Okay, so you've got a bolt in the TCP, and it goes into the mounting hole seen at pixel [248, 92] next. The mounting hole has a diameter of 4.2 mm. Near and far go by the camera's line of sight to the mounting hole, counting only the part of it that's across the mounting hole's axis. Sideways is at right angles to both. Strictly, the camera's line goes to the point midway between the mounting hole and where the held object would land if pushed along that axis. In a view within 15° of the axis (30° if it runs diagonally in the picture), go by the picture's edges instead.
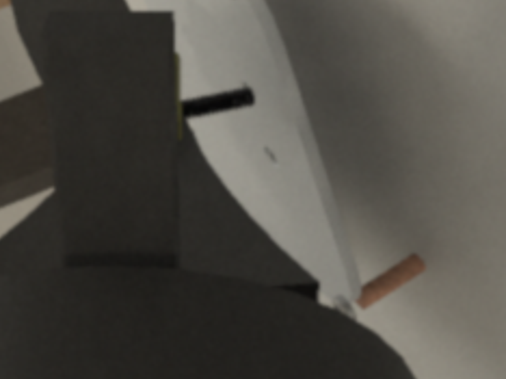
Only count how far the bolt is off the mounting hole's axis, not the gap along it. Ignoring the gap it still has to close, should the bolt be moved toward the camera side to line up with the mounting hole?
No

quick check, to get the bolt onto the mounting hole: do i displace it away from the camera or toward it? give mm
away from the camera, 13 mm

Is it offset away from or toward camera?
Toward

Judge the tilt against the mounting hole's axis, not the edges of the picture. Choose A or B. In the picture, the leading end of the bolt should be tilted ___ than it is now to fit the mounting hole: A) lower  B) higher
B
